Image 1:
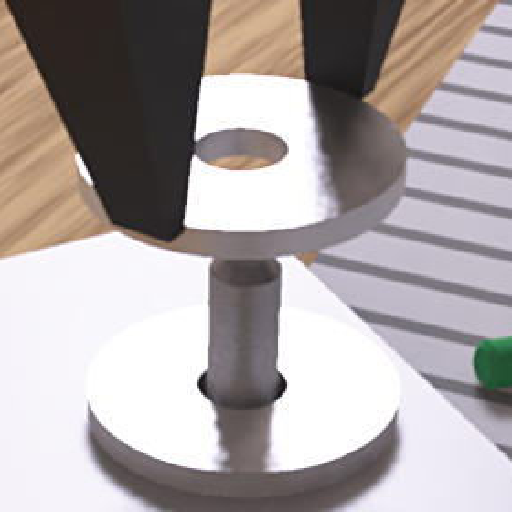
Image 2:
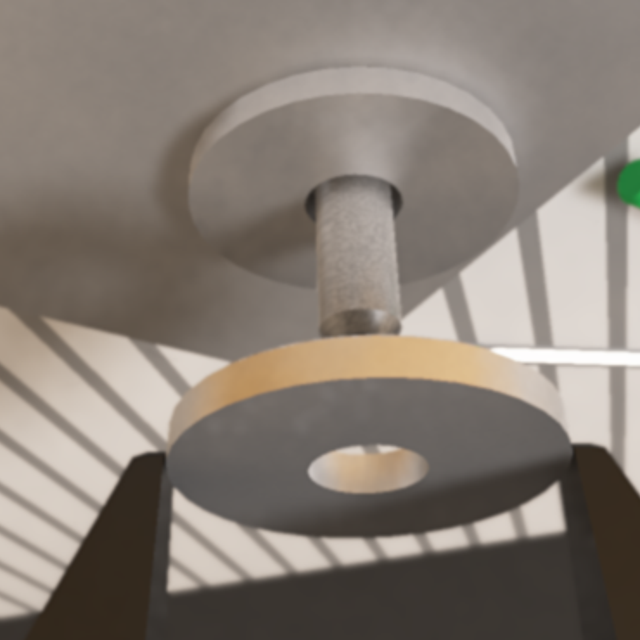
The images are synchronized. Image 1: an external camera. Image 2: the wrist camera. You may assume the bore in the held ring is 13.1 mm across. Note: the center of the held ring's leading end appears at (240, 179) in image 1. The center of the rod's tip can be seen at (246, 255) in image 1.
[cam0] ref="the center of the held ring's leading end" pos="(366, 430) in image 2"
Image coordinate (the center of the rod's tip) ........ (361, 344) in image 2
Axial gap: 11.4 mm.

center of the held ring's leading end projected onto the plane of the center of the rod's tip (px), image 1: (238, 253)
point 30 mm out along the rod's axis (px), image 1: (251, 55)
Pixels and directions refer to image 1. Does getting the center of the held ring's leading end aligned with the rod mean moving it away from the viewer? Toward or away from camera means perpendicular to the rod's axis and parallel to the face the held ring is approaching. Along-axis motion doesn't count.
no
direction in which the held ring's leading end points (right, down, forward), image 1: [0.05, 0.82, 0.57]
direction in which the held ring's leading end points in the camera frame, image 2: [-0.02, -0.77, 0.64]
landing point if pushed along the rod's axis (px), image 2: (361, 339)
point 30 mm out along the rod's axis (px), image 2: (375, 611)
